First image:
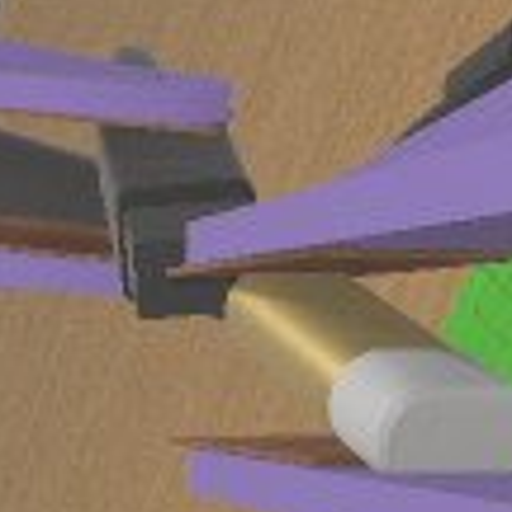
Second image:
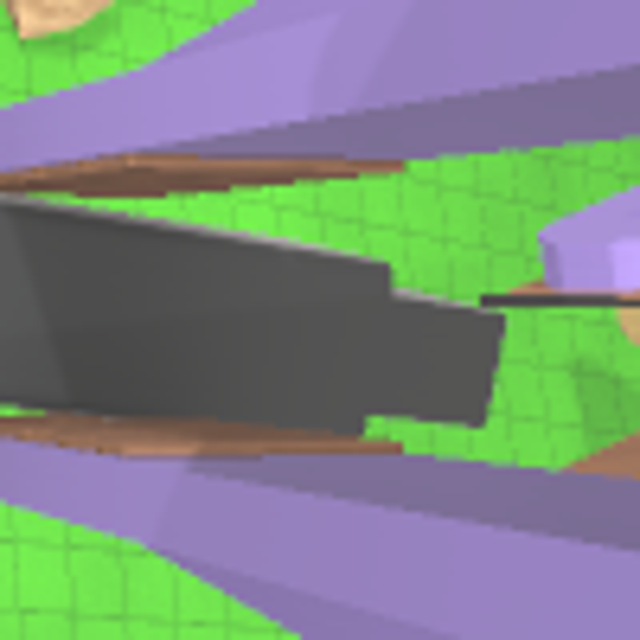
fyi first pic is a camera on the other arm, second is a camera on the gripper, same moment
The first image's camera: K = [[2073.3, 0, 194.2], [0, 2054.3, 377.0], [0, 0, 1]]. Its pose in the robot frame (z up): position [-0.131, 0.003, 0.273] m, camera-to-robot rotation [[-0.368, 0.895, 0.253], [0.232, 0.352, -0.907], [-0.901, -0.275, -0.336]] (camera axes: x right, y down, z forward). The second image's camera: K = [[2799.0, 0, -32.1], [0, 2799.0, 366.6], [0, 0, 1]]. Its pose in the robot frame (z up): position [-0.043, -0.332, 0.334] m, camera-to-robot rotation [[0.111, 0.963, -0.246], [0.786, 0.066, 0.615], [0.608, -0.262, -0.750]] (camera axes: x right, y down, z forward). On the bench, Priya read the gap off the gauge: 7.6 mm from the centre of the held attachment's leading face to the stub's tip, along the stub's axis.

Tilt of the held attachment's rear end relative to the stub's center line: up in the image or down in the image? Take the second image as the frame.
up

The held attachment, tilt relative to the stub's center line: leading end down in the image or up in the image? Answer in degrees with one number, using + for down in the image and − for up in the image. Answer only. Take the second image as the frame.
6

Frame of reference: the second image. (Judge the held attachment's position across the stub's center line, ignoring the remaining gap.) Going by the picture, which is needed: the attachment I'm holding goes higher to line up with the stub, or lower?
higher

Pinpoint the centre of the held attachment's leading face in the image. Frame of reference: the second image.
x=441, y=356

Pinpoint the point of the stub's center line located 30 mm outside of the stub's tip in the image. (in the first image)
x=146, y=193

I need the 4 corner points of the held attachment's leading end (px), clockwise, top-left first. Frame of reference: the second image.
x=396, y=286, x=512, y=314, x=488, y=431, x=374, y=396

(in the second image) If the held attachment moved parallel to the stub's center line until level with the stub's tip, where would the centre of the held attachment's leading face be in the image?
x=510, y=355

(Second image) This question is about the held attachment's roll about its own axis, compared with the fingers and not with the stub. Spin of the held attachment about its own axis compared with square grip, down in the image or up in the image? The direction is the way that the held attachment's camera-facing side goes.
down

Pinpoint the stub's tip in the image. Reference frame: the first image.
x=225, y=255

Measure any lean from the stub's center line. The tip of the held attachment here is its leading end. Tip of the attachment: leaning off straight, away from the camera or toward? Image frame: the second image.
Toward

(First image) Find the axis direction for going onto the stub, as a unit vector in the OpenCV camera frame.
[0.27, 0.28, -0.92]

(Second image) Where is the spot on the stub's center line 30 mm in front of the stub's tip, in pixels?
x=214, y=299

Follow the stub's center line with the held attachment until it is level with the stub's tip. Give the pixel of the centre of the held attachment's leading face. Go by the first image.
x=221, y=296

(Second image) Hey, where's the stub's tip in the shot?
x=510, y=301

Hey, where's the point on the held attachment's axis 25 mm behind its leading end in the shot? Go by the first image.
x=175, y=201

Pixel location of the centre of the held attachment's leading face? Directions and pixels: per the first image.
x=200, y=277

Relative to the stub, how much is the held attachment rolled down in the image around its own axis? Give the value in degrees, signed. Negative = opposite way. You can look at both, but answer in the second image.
9

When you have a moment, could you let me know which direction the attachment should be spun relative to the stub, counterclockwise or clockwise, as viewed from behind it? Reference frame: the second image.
Counterclockwise

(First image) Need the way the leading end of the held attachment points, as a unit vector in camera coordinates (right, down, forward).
[0.10, 0.38, -0.92]

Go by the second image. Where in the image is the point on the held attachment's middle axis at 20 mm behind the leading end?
x=211, y=325

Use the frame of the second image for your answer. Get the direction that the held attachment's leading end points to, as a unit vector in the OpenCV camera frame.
[0.85, 0.10, 0.51]

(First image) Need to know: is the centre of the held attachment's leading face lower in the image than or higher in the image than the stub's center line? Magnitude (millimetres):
3.9 mm lower

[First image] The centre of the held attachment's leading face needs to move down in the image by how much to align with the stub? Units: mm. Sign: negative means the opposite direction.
-3.9
